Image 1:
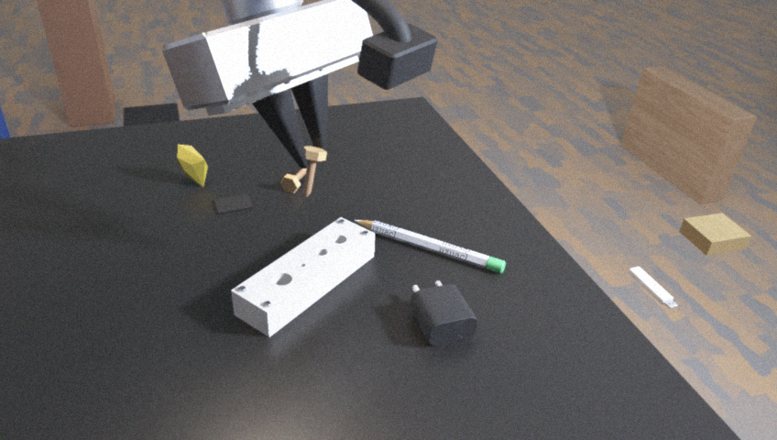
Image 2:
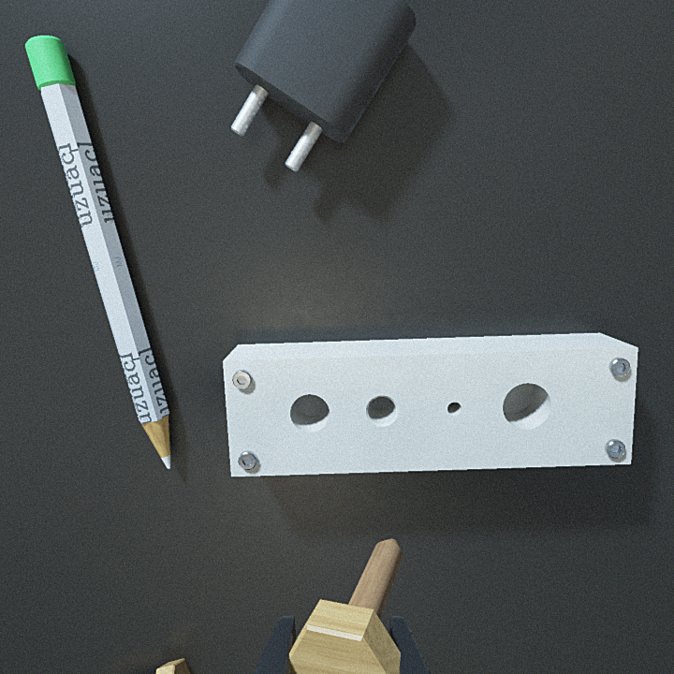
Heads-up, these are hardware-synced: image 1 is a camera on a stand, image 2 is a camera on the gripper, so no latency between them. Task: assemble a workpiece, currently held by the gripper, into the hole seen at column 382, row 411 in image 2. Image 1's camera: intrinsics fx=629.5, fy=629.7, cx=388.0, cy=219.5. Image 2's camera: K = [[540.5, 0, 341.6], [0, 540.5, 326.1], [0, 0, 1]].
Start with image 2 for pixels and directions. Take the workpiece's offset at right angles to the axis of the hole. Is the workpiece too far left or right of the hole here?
left

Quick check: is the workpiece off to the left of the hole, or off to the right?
It's off to the left.

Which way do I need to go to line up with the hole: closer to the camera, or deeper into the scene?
Closer to the camera.

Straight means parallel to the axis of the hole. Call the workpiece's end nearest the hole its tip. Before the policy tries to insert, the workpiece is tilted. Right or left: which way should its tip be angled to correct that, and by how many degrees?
Left, 20 degrees

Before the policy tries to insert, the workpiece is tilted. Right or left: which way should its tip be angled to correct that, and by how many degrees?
Left, 20 degrees
